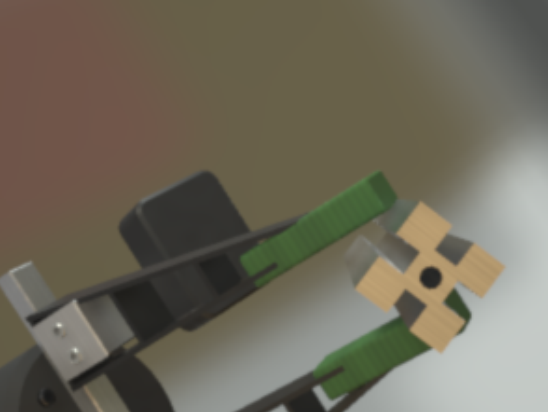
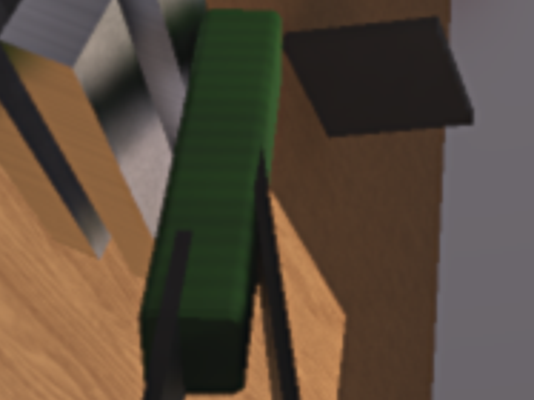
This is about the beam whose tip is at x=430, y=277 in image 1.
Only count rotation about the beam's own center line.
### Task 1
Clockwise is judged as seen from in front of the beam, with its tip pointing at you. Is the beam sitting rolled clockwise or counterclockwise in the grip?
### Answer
counterclockwise
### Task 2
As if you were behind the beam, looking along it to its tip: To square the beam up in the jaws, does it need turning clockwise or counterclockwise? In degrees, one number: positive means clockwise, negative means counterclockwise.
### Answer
-20
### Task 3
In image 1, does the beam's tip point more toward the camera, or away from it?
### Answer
toward
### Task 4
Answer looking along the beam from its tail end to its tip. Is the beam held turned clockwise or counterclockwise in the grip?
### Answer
clockwise
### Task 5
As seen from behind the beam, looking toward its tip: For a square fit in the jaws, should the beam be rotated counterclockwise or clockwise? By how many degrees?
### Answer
20° counterclockwise
